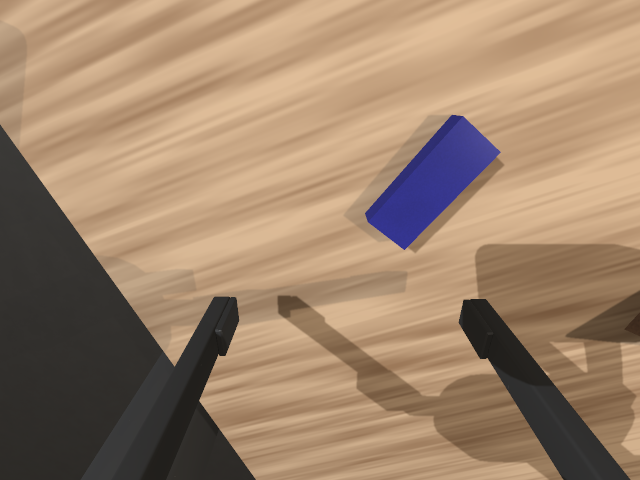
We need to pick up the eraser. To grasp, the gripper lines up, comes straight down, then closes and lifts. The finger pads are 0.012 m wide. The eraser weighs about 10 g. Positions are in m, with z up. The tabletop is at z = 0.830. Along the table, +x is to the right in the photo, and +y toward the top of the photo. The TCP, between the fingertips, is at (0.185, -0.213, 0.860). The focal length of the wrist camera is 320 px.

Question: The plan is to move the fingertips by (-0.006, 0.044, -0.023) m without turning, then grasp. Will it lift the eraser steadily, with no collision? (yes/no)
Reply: no

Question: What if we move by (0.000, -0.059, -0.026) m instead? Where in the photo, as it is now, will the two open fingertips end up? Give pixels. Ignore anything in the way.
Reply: (260, 368) and (423, 370)

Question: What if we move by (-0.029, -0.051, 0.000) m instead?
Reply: (189, 397) and (379, 399)

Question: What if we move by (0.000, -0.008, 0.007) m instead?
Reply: (235, 336) and (463, 338)

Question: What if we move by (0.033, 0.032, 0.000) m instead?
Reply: (319, 236) and (568, 237)
